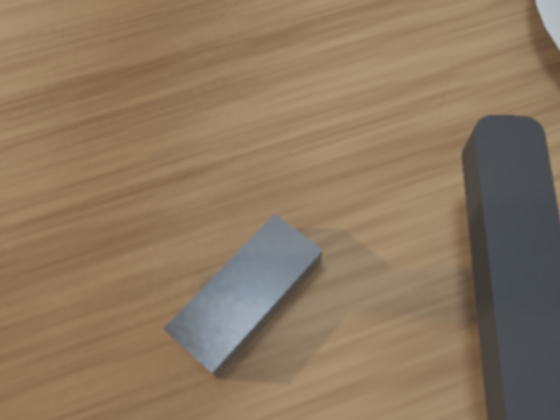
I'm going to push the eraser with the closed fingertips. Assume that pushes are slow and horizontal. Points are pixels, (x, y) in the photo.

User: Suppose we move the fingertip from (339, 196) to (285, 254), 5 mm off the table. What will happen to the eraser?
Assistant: It slides along with almost no turn.
